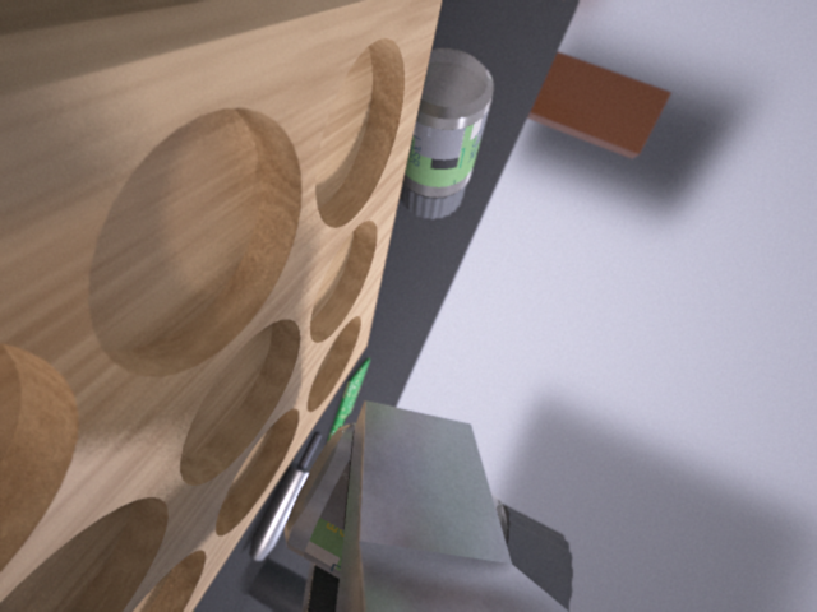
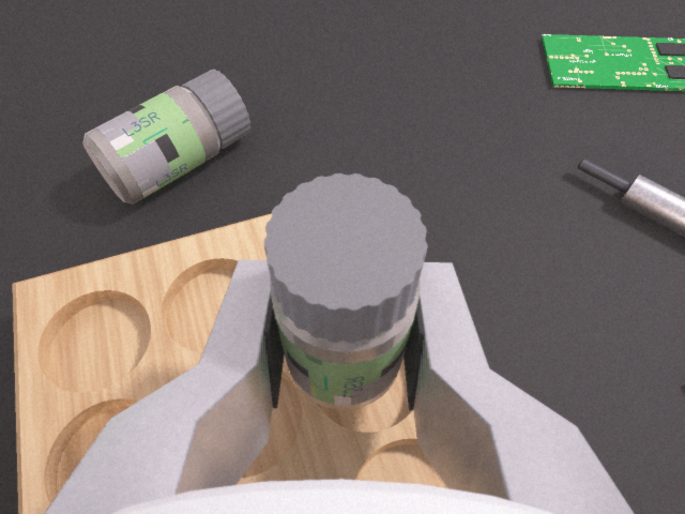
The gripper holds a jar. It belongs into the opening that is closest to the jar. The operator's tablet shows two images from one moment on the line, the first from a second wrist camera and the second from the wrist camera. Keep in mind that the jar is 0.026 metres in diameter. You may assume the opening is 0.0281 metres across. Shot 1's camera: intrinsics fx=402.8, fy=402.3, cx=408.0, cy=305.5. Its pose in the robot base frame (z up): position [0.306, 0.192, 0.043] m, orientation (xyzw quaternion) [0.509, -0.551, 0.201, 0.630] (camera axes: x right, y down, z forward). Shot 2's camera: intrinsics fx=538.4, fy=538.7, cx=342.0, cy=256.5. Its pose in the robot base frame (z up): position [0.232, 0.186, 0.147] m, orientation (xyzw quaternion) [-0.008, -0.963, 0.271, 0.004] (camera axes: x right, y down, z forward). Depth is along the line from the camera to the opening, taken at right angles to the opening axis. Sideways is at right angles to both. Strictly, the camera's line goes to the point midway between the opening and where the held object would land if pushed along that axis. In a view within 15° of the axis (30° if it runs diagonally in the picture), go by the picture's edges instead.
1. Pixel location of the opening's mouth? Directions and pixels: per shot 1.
[262, 468]
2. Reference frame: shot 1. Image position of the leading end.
[315, 477]
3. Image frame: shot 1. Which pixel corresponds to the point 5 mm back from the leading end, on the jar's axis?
[337, 488]
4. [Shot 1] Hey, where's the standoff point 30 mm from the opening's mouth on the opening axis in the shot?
[386, 537]
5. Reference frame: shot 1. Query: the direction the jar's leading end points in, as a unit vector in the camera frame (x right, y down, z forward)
[-0.90, -0.42, 0.13]
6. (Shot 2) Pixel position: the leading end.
[343, 355]
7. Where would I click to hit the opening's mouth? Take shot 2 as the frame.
[366, 374]
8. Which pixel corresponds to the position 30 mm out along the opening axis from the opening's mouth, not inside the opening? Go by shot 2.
[372, 323]
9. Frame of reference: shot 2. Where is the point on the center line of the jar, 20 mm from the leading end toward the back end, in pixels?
[344, 318]
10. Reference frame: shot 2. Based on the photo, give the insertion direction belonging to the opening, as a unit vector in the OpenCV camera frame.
[0.00, 0.52, 0.85]
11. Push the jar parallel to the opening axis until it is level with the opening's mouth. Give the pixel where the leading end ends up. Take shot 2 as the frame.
[343, 372]
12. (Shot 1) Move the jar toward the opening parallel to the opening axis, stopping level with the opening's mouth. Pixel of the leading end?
[267, 450]
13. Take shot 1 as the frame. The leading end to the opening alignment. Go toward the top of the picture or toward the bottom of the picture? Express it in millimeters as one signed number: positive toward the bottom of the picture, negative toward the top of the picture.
3
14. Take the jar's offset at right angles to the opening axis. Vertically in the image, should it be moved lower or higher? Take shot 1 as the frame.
Lower
